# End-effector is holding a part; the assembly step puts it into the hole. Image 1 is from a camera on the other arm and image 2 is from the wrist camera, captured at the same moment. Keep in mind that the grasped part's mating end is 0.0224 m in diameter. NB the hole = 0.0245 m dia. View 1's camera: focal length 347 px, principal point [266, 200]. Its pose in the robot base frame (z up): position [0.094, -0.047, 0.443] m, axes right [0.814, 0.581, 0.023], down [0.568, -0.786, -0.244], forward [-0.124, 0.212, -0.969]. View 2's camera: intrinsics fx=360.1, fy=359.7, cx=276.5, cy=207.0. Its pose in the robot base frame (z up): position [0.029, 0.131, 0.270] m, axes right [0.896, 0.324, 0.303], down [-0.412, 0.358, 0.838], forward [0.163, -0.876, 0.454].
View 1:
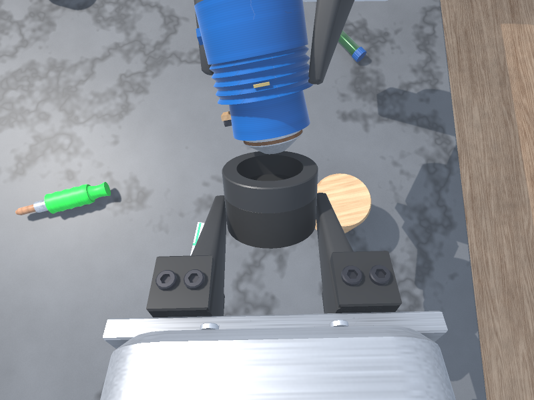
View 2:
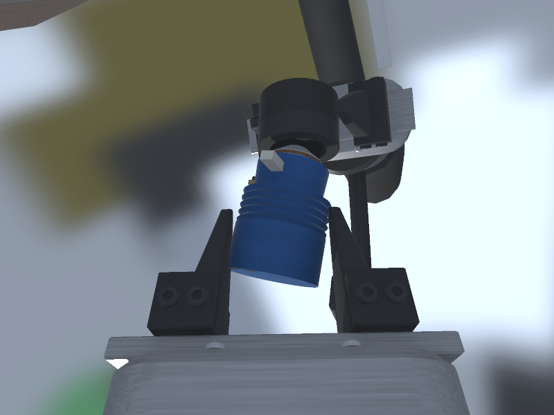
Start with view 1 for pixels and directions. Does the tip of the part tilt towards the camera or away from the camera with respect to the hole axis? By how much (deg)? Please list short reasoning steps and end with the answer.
If it were straight, the part would be seen about 70° from end-on
It's seen about 74° from end-on
Its tail end leans 74 - 70 = 4° away from the camera, so its tip points towards the camera
=> 4° towards
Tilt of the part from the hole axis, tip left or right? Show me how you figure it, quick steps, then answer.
Tip at [275, 150]
30 mm back along its center line: [260, 67]
If it were straight, that would be at [273, 67]
The difference has a component of 13.6 px left
At about 2.9 px/mm, that's 13.6 / 2.9 = 4.7 mm
Its tail end leans asin(4.7 / 30) = 9° that way, so its tip points right
=> Right
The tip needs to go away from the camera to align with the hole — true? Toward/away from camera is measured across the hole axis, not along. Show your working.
View 1: tip at [275, 150], hole at [269, 166]
View 2: tip at [296, 150], hole at [298, 151]
Let g be the gap along the axis, d the offset away from view 1's camera, and s the offset to the right in view 1
s ≈ 2.2 mm
In view 1 it looks 6.4 mm out along the axis: 0.92 g + 0.39 d = 6.4
In view 2 it looks -0.4 mm out along the axis: 0.91 g - 0.4 d - 0.14 s = -0.4
Solving: g = 3.5 mm, d = 8.2 mm
=> No
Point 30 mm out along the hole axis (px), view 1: [267, 81]
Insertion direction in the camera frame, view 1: [0.03, 0.88, 0.48]
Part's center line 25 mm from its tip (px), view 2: [285, 208]
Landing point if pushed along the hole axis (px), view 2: [296, 142]
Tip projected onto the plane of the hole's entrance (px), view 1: [275, 158]
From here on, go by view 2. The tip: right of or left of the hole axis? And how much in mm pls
0.6 mm left
